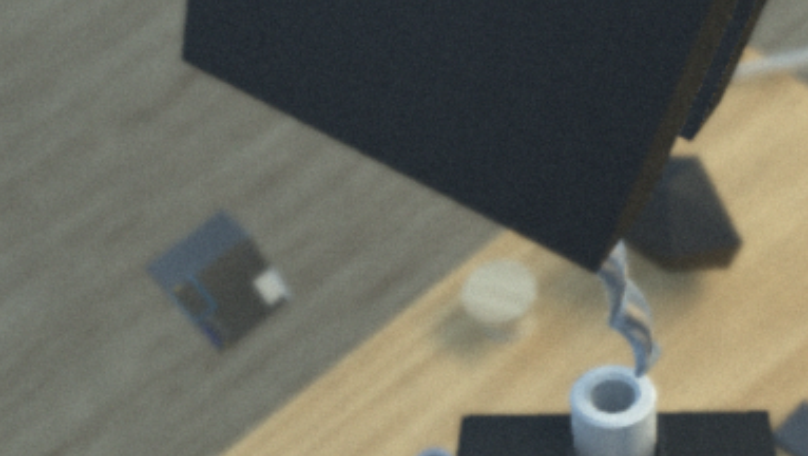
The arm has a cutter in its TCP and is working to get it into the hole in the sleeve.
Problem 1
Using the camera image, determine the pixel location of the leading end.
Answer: (647, 361)

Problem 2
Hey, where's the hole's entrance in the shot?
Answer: (612, 392)

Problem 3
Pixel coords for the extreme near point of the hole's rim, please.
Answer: (612, 410)

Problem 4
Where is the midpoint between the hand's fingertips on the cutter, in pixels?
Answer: (519, 88)

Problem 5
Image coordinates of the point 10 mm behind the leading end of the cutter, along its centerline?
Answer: (624, 307)

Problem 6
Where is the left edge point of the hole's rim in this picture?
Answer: (589, 393)

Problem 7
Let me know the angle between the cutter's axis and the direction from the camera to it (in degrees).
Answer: 32 deg

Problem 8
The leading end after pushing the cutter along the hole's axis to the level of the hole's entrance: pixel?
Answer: (647, 373)

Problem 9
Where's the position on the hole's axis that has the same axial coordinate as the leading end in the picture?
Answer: (612, 380)

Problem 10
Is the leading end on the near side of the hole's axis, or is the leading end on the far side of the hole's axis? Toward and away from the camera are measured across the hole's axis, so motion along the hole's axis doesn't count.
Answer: far side

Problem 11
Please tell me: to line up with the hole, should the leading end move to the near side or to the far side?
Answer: near side

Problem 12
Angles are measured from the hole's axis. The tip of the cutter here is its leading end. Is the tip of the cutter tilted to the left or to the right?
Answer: The tip is tilted to the right.

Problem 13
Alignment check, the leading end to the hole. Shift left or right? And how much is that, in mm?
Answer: left, 3.6 mm

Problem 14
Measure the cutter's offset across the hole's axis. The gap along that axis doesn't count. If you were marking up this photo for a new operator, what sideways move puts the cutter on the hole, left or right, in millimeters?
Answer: Left, 3.6 mm

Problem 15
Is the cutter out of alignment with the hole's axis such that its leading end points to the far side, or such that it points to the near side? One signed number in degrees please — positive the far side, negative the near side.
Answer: 17

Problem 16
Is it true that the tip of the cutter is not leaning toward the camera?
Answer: Yes
